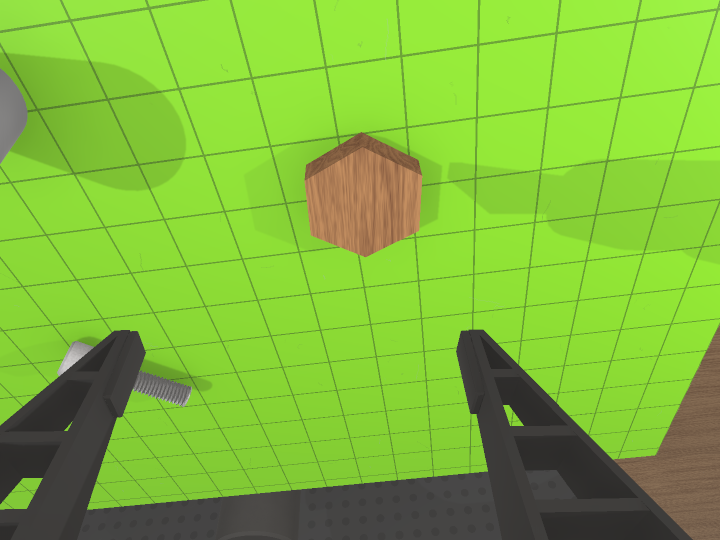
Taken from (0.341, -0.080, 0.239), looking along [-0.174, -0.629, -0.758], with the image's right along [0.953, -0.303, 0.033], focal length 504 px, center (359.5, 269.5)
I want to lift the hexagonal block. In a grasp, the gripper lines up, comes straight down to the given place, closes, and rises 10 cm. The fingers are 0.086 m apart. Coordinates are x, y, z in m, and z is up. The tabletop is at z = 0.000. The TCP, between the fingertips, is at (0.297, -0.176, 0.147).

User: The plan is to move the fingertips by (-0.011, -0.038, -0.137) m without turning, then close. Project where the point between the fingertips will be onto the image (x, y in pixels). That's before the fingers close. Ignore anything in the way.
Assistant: (323, 194)

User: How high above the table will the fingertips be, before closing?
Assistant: 0.010 m

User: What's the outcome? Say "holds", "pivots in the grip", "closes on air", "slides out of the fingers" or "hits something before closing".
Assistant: hits something before closing

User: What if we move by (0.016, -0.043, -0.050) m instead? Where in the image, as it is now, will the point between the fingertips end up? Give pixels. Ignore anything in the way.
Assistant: (388, 304)

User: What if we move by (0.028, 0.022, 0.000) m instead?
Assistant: (379, 256)

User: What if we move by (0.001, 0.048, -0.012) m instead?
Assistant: (229, 170)

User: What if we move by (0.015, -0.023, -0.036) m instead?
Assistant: (373, 294)

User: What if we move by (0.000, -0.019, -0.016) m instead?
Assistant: (327, 340)

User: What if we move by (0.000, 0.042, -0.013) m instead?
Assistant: (239, 188)

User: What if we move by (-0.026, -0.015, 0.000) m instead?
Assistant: (240, 391)
